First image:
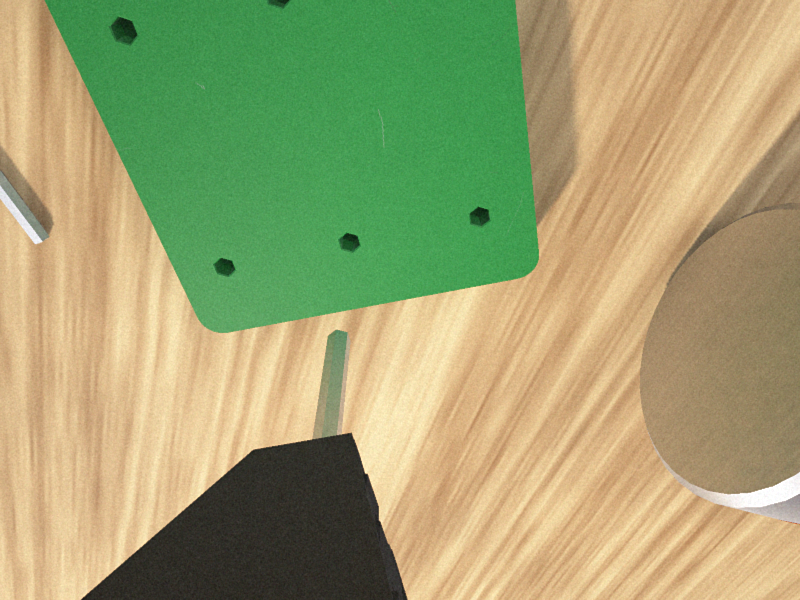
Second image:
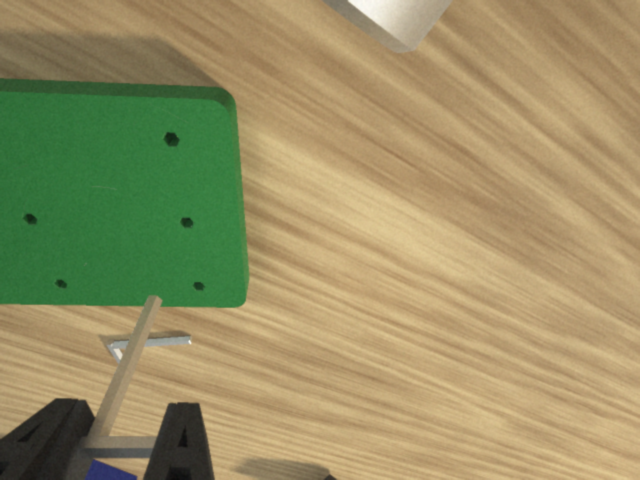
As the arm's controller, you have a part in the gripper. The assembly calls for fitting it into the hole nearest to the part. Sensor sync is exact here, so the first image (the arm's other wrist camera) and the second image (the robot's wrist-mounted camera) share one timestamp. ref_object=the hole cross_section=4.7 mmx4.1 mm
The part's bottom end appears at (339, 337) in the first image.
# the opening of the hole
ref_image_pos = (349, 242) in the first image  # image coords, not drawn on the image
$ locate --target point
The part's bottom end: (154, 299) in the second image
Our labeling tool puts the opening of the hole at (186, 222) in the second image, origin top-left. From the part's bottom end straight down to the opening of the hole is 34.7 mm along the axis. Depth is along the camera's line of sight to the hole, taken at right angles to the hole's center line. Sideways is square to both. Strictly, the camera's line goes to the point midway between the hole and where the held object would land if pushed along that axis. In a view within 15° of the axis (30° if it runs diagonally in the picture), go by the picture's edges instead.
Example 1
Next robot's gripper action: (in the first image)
It's lined up and straight, so guide it straight in.

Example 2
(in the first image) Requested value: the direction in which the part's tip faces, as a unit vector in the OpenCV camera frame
[-0.01, -0.55, 0.84]

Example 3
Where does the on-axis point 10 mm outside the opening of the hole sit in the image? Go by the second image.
(178, 241)

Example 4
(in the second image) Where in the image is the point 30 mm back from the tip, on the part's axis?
(108, 411)

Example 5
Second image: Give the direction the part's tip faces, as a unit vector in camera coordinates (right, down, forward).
[-0.02, -0.61, 0.79]

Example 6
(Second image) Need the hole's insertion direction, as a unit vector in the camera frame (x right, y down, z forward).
[-0.02, -0.60, 0.80]

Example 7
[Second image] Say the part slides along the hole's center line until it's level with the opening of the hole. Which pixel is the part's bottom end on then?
(187, 222)

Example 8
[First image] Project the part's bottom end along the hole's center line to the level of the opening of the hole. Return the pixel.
(349, 243)
